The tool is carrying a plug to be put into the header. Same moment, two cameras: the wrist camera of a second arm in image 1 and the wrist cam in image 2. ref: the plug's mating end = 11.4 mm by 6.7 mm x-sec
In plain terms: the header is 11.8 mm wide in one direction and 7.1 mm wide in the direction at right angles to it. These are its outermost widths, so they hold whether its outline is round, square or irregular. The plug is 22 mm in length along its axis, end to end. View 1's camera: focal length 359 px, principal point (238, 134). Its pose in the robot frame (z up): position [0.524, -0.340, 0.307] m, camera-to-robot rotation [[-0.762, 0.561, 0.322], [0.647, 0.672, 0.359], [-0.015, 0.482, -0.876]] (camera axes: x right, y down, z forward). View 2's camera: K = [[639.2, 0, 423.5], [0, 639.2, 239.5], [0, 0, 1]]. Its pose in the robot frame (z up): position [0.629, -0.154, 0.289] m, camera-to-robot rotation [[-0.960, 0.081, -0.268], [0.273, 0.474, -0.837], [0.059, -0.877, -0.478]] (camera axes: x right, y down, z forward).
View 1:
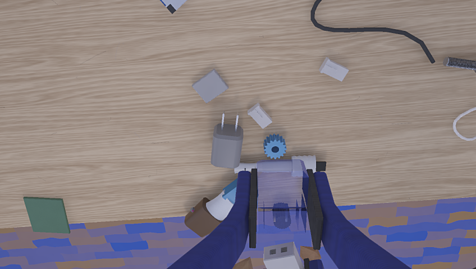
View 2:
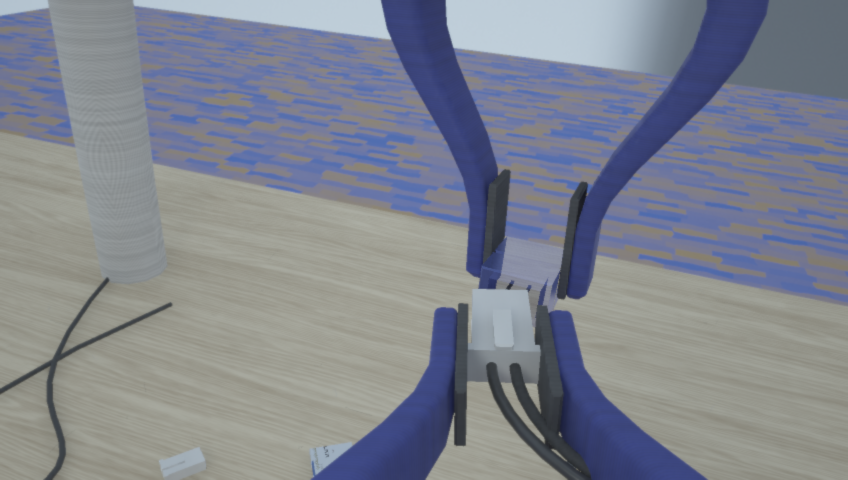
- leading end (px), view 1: (278, 250)
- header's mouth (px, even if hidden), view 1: (280, 224)
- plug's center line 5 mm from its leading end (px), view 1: (282, 260)
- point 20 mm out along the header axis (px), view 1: (279, 268)
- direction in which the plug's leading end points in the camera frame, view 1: [-0.35, -0.84, -0.43]
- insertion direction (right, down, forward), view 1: [-0.03, -0.92, -0.38]
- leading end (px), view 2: (499, 302)
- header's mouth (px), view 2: (511, 298)
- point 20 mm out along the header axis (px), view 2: (485, 339)
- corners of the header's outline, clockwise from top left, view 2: (489, 277), (540, 291), (534, 319), (484, 305)
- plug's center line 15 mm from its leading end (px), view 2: (501, 344)
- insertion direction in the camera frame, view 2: [0.38, -0.32, 0.87]
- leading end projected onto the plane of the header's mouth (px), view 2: (510, 285)
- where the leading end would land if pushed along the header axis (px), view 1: (278, 229)

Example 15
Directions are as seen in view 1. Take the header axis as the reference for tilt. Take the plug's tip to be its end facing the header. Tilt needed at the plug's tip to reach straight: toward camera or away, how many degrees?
Away, 7°

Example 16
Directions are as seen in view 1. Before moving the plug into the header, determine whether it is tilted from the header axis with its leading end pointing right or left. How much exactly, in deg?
18° left

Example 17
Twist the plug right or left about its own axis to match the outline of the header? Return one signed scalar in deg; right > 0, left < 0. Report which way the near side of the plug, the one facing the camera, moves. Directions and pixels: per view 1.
6

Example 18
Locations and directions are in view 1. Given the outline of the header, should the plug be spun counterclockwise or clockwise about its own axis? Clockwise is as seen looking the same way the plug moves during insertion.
clockwise

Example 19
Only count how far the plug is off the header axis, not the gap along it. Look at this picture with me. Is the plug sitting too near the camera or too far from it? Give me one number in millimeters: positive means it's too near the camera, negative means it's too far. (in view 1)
+3.1 mm

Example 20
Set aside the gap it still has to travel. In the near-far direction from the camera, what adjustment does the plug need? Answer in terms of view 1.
Move it farther from the camera.

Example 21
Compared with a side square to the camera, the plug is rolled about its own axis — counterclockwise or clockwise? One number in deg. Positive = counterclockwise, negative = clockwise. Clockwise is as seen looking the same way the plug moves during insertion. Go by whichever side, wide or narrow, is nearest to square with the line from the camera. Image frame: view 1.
17
